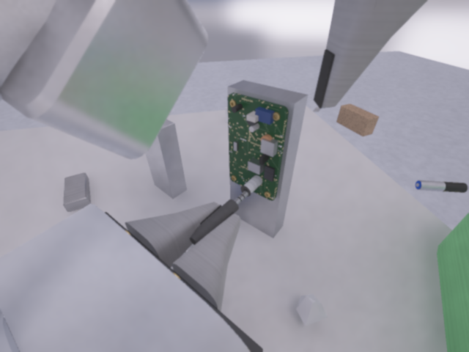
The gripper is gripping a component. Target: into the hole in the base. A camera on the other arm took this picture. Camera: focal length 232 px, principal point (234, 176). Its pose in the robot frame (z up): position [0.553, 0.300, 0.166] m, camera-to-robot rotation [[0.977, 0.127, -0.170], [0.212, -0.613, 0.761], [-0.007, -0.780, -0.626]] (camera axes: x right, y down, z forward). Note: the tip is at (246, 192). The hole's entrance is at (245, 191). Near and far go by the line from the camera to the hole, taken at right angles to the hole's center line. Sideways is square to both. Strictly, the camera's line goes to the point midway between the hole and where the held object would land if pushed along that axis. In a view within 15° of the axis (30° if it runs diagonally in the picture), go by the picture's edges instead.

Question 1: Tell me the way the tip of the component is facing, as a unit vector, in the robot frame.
[0.44, 0.90, -0.01]

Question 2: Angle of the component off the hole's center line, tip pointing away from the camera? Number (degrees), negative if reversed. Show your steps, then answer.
Tip at (246, 192)
30 mm back along its center line: (216, 220)
If it were straight, that would be at (216, 220)
The difference has a component of 0.2 px nearer to the camera
At about 0.8 px/mm, that's 0.2 / 0.8 = 0.2 mm
Its back end leans asin(0.2 / 30) = 0° that way
Answer: 0

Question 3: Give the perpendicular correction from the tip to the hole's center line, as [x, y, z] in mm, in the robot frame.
[-2.4, 1.2, -1.8]

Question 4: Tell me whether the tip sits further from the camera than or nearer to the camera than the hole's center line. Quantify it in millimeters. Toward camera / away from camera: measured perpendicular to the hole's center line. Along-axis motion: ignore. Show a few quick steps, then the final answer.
Tip at (246, 192), hole at (245, 191)
Gap along the axis ≈ 2.9 mm
Pushed straight in, it lands at (248, 190)
Its miss has a component of 2.6 px nearer to the camera
Scale that way ≈ 0.9 px/mm
Offset = 2.6 / 0.9 = 2.9 mm
Answer: 2.9 mm nearer

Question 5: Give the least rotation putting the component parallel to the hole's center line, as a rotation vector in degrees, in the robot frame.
[0, 0, 0]
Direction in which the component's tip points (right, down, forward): [0.62, -0.49, 0.62]
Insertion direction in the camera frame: [0.62, -0.50, 0.61]
